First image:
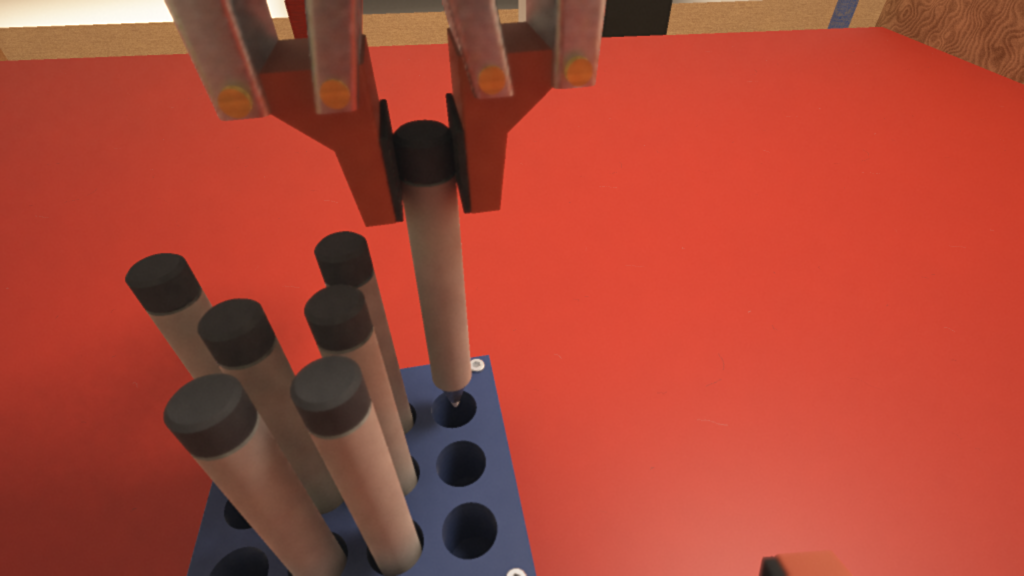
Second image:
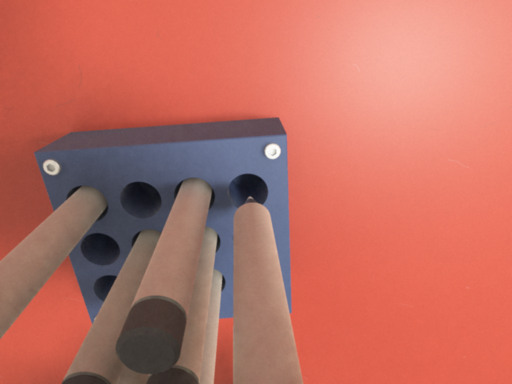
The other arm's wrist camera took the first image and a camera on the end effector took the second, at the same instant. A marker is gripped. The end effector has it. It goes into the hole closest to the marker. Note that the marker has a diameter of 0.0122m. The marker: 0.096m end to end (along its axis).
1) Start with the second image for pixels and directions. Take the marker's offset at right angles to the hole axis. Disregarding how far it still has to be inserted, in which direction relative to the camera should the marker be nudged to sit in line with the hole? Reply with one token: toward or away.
toward
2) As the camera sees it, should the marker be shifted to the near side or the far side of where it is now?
the near side
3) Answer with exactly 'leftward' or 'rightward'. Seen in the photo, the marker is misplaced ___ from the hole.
rightward
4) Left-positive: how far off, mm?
-0.7 mm
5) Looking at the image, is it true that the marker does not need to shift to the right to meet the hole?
Yes
